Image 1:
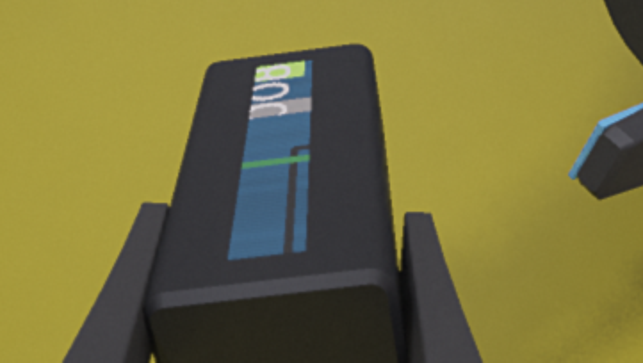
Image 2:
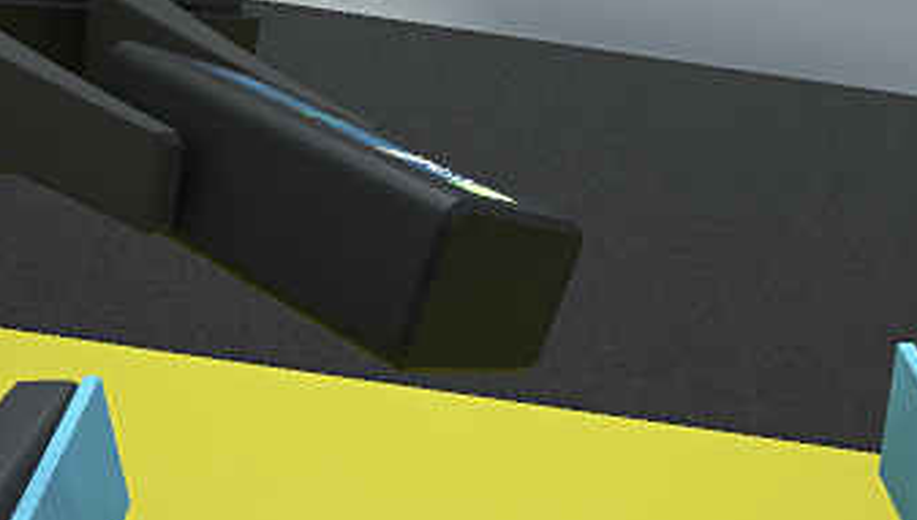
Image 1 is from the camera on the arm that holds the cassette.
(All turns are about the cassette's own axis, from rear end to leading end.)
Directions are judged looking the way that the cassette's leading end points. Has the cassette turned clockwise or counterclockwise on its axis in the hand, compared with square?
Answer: Counterclockwise
